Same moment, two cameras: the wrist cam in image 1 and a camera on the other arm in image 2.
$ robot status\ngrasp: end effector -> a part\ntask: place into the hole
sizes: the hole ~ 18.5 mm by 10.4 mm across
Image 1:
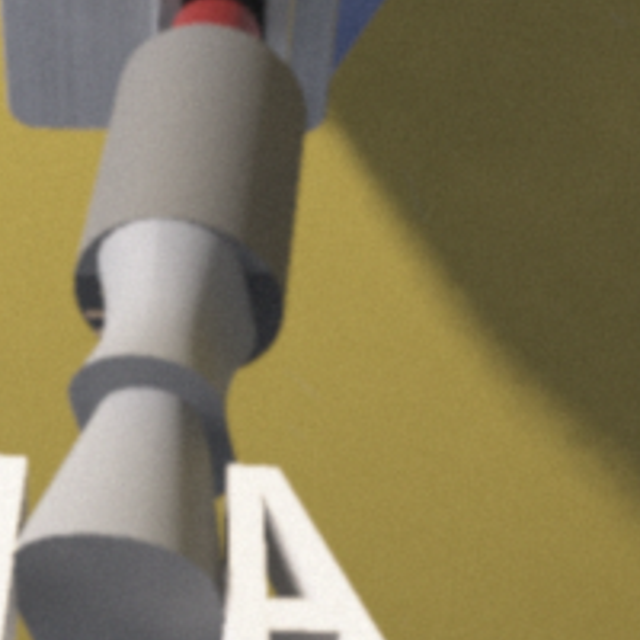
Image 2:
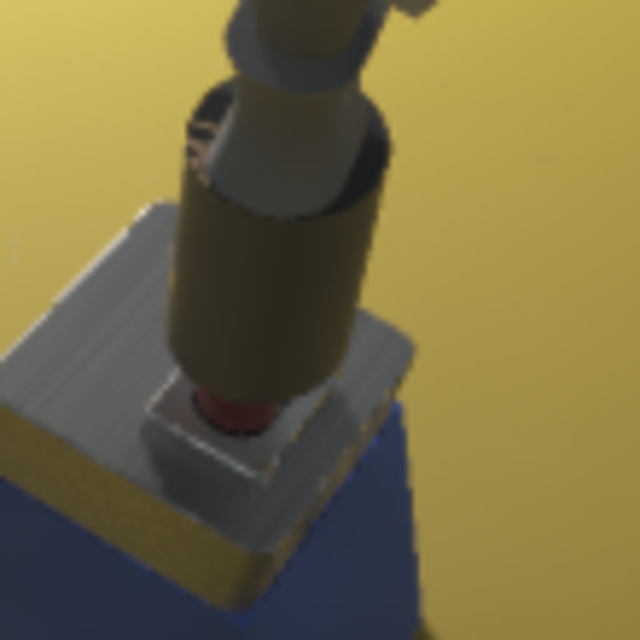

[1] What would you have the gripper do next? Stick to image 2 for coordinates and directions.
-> Swing the part's back end 7.5 degrees right and 4.0 degrees farther from the camera, pivoting on its leading end. Twist it 10.8 degrees clockwise, as seen from its back end. Shift the part 1.6 mm farther from the camera. Then guide it straight in.
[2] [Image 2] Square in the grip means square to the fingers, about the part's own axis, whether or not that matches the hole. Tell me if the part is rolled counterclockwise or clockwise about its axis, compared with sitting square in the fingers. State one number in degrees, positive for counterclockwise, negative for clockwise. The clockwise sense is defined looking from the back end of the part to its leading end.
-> 12.3
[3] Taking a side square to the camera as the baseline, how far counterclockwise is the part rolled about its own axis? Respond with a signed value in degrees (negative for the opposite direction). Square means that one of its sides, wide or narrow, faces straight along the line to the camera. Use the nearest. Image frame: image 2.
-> -10.7
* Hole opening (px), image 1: (222, 30)
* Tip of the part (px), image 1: (222, 55)
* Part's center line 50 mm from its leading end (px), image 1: (163, 383)
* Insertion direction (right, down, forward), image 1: [0.02, -0.69, 0.73]
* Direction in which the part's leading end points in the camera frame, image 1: [0.13, -0.75, 0.65]
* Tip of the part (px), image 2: (249, 377)
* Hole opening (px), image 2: (250, 385)
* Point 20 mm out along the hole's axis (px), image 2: (293, 273)
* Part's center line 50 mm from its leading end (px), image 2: (302, 63)
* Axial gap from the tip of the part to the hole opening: 2.9 mm
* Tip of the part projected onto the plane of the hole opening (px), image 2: (243, 393)
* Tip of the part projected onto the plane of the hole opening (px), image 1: (222, 42)
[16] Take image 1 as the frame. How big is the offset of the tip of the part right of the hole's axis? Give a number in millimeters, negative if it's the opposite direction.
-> -0.1
